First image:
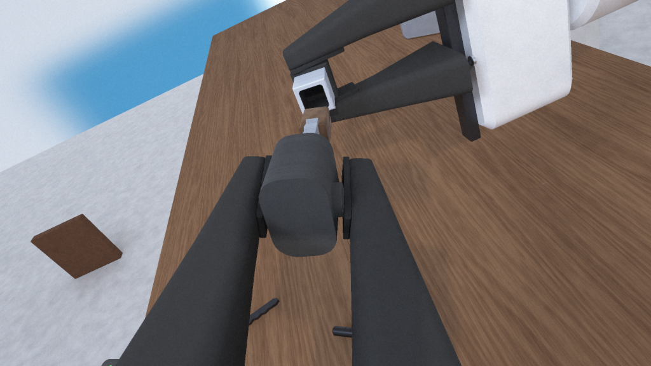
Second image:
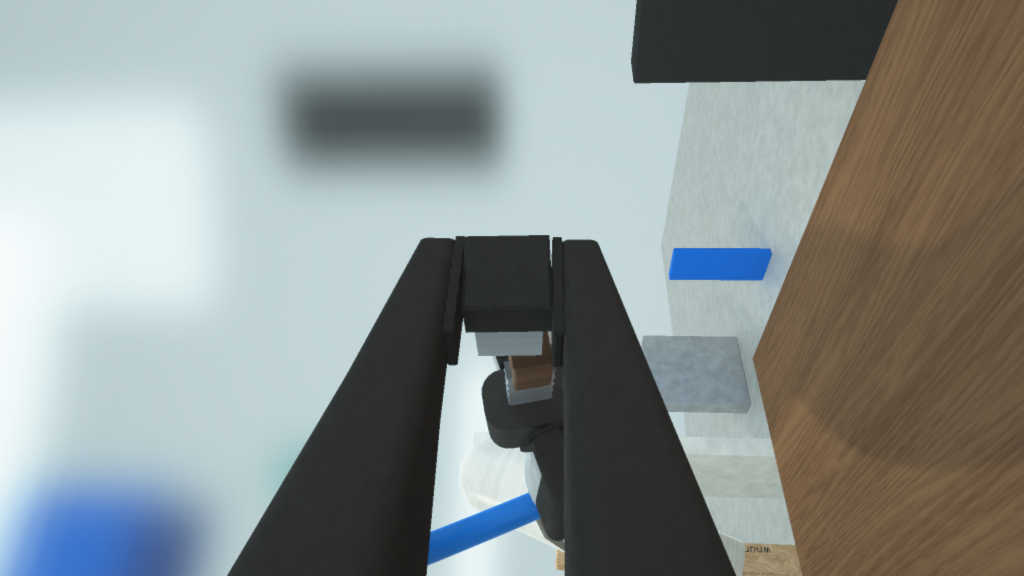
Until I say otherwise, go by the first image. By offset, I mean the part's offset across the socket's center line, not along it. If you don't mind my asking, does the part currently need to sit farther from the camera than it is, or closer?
closer

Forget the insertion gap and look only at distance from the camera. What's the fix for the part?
Move it toward the camera.

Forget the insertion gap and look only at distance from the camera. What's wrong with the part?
Too far from the camera.

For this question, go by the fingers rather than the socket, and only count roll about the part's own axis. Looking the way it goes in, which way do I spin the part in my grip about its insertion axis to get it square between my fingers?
Clockwise

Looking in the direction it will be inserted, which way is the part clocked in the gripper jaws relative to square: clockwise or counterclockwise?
Counterclockwise

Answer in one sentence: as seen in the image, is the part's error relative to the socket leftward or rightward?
Its error is rightward.

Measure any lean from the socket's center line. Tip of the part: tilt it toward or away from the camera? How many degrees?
Away, 2°

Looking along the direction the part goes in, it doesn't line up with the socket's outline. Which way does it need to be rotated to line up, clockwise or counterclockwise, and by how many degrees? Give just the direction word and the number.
counterclockwise 9

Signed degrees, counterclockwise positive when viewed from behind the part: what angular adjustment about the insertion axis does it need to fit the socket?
+9

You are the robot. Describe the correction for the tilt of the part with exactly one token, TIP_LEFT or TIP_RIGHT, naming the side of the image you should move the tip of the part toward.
TIP_LEFT

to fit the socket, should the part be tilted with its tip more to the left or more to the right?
left

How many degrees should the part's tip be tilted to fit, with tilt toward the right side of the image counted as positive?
-4°
